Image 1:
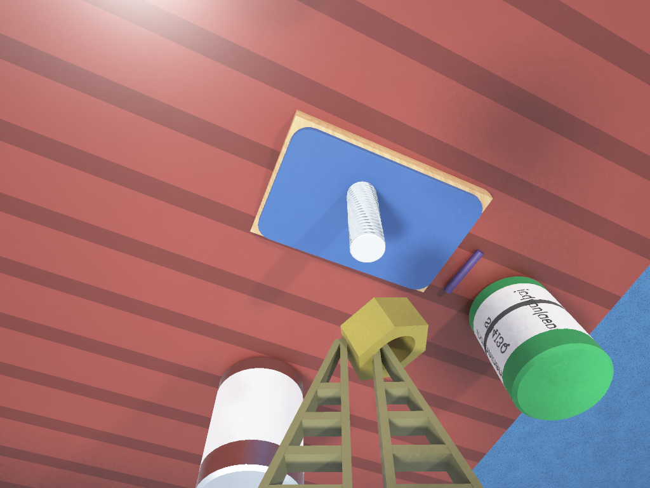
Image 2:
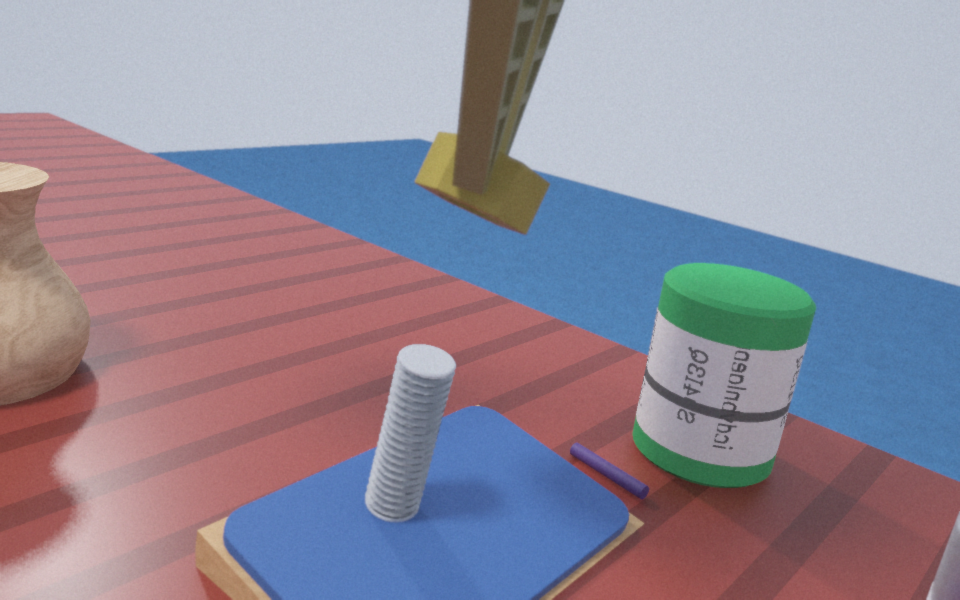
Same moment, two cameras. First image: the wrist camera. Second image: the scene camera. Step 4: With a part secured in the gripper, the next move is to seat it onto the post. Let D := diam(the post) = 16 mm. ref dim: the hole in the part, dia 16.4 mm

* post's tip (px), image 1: (367, 249)
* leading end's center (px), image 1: (374, 323)
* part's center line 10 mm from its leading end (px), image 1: (388, 345)
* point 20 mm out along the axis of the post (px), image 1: (371, 278)
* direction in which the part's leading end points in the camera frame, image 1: [-0.41, -0.59, 0.69]
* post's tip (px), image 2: (427, 359)
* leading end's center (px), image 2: (469, 209)
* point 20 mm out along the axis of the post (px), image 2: (444, 292)
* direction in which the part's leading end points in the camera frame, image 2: [-0.43, 0.90, 0.02]
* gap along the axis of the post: 43.3 mm
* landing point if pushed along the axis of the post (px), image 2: (431, 361)
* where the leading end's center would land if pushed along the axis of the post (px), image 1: (366, 251)
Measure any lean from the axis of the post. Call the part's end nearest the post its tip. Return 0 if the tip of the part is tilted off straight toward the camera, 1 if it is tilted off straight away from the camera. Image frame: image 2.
0
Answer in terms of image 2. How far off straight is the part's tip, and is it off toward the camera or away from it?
23°, toward the camera
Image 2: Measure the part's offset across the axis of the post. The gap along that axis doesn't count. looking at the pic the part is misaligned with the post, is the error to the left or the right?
to the right
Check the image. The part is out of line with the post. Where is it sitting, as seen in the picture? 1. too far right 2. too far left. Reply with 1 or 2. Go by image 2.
1
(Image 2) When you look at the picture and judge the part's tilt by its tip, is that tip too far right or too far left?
The tip is too far left.
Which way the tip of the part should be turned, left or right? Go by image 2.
It should be turned to the right.
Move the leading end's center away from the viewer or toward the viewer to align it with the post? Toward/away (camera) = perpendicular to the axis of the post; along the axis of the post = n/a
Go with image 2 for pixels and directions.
away
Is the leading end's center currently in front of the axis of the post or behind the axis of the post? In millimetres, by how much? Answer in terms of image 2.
0.9 mm in front
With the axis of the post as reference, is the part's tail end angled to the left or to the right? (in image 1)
right
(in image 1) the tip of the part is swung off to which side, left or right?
left
